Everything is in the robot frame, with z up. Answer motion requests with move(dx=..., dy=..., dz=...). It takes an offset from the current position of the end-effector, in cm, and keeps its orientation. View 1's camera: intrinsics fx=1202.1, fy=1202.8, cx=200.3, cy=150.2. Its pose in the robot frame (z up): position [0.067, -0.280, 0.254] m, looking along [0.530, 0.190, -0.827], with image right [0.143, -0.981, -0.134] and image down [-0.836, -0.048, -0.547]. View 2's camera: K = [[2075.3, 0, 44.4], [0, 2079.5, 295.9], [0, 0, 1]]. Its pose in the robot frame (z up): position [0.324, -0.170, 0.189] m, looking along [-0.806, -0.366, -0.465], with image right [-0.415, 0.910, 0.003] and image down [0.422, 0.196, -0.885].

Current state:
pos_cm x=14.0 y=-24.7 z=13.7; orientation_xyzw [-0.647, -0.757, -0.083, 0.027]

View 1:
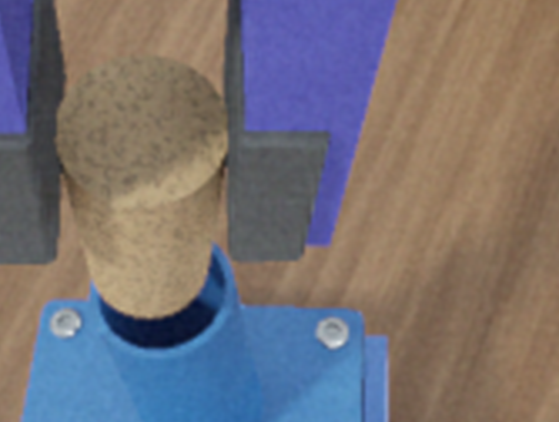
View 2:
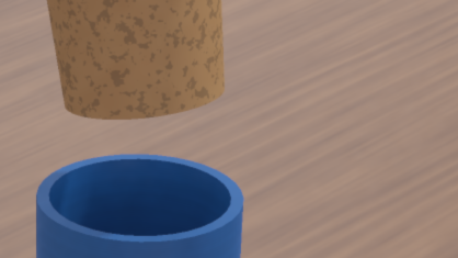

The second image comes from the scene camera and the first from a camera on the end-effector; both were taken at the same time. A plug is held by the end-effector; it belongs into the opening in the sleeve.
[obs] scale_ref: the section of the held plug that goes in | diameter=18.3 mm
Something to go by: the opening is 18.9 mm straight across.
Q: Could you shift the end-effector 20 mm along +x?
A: move(dx=2.0, dy=0.0, dz=0.0)

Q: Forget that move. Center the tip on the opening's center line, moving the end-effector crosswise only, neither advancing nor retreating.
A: move(dx=0.1, dy=0.0, dz=0.0)

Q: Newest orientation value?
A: [-0.647, -0.757, -0.083, 0.027]
